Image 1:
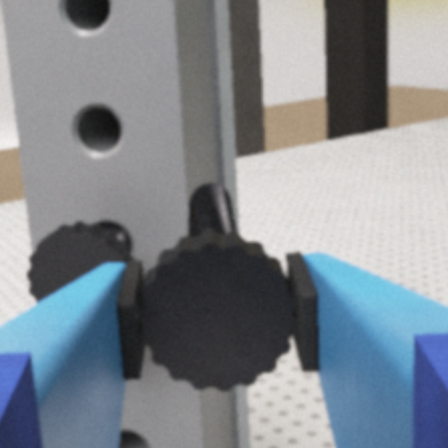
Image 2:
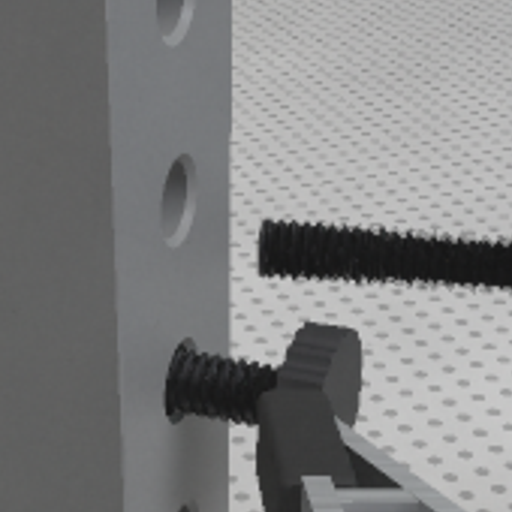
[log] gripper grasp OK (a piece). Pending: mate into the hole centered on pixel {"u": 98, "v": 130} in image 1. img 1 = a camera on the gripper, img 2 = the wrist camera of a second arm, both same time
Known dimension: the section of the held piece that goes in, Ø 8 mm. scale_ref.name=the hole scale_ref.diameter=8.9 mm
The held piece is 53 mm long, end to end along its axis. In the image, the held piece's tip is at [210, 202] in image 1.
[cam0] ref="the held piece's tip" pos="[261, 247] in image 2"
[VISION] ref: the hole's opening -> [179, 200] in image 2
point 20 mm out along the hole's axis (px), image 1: [63, 152]
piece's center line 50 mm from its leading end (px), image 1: [216, 308]
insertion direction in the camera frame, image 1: [0.23, -0.26, 0.94]
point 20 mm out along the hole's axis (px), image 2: [350, 224]
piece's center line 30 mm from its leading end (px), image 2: [501, 265]
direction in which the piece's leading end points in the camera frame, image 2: [-0.97, -0.10, 0.22]
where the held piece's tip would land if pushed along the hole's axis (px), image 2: [244, 245]
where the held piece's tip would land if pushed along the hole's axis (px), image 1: [212, 199]

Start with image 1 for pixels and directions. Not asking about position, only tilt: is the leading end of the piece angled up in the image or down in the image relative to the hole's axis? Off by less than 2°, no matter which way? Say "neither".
neither

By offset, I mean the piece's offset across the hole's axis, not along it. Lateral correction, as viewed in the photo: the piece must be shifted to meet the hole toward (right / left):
Left

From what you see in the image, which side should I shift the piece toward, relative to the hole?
The left

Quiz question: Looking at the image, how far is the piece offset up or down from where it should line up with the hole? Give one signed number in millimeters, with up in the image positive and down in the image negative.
-12.1 mm

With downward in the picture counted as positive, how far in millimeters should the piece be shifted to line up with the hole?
-12.1 mm

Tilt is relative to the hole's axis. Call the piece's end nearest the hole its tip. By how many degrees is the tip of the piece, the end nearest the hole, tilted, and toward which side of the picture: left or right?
10° to the left

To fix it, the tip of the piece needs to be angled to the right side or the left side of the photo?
It needs to be angled to the right side.

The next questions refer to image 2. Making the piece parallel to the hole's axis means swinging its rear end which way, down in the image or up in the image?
down

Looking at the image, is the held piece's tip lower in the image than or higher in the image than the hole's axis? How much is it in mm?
lower, 4.1 mm

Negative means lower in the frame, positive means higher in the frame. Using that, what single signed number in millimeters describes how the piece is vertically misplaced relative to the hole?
-4.1 mm
